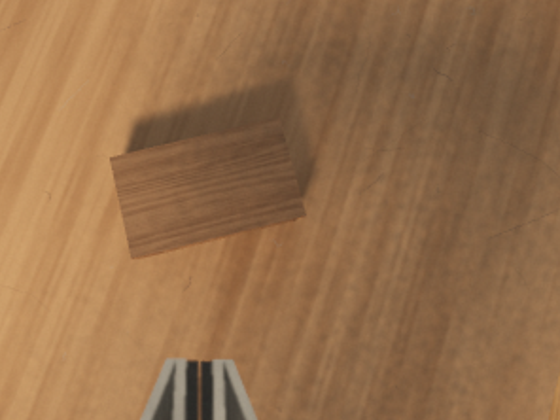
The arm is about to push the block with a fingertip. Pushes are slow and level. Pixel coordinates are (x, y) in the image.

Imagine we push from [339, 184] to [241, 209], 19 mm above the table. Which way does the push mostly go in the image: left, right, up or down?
left

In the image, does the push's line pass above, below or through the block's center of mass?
Below it

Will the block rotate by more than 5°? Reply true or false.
true
